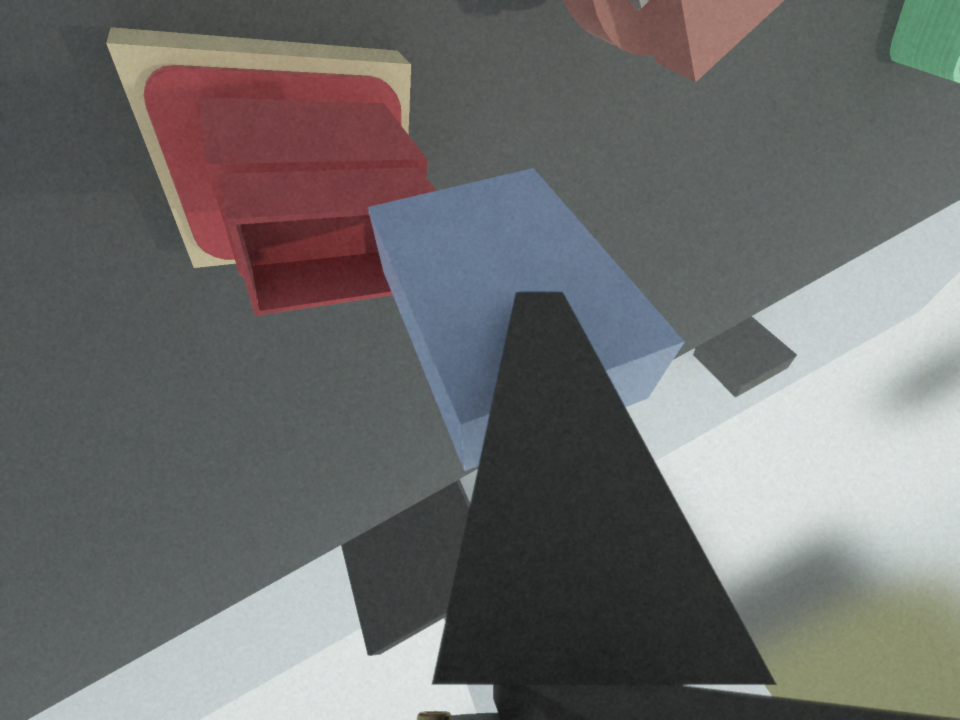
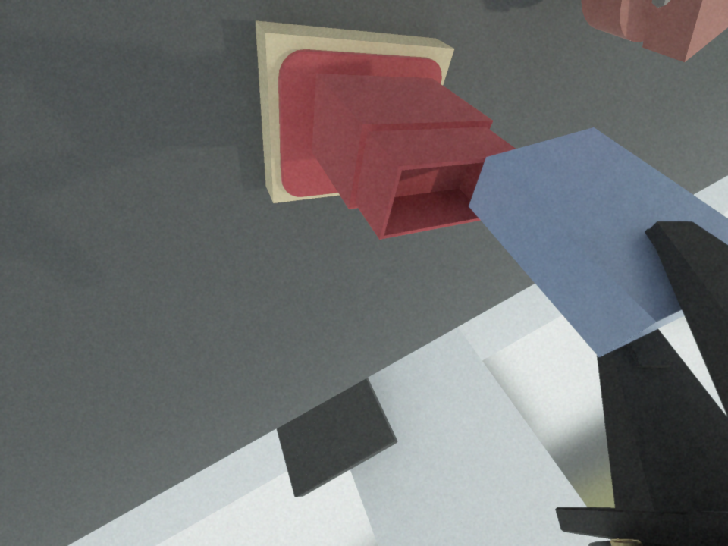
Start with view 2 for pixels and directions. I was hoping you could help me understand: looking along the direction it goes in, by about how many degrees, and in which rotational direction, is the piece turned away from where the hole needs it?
11.7° counterclockwise

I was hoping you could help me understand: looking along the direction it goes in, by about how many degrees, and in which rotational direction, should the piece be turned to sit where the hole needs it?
11.7° clockwise

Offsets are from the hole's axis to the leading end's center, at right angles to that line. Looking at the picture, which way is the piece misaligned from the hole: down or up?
Up

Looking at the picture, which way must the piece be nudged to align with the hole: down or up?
Down

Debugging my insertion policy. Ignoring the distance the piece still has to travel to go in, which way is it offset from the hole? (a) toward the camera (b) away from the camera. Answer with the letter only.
b

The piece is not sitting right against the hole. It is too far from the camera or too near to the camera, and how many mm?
Too far from the camera, by 16.0 mm.

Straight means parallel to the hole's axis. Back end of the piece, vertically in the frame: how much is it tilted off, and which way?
3.6°, down

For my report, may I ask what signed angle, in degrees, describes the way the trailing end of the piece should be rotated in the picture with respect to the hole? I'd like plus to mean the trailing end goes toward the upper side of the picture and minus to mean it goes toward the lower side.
+3.6°
